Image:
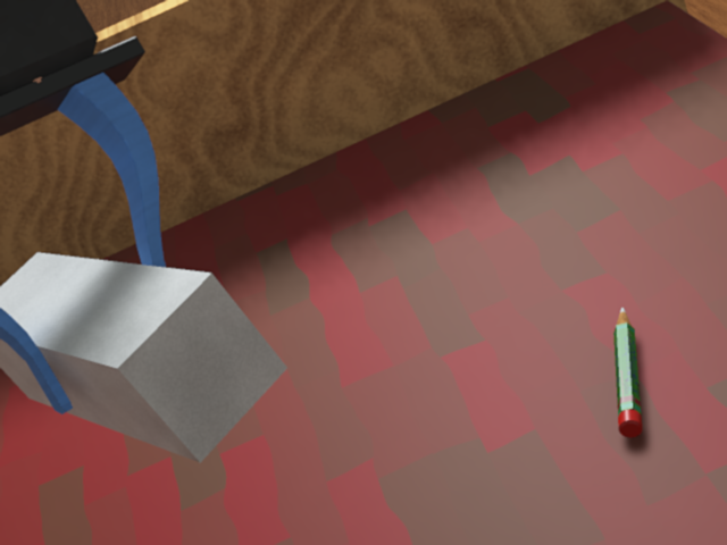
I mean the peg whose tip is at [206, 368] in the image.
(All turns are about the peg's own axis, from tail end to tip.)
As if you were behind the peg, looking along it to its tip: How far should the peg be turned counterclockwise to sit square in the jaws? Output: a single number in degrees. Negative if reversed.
16
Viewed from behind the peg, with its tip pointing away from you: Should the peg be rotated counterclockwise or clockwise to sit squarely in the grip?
counterclockwise
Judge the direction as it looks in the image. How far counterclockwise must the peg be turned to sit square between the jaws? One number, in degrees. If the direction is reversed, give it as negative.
-16
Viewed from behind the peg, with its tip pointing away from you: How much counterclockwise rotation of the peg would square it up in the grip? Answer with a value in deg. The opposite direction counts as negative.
16
